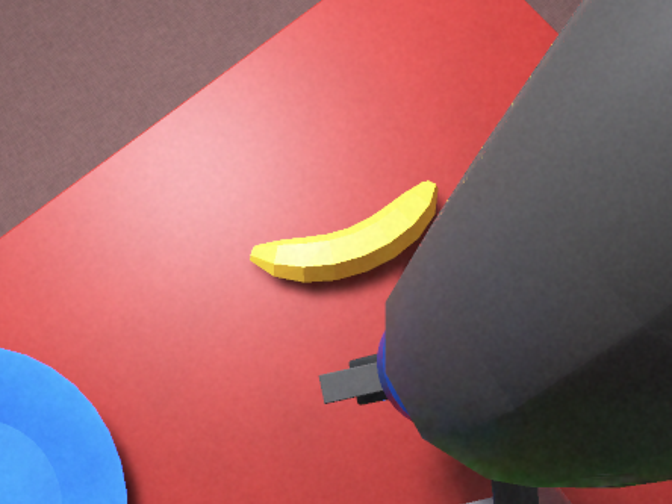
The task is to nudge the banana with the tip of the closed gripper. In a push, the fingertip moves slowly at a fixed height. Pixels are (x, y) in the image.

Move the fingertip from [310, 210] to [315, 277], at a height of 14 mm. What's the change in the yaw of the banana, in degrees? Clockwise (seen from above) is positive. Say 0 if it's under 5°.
-34

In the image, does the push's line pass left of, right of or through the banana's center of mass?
Left of it

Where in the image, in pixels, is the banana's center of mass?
[354, 241]

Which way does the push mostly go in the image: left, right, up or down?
down
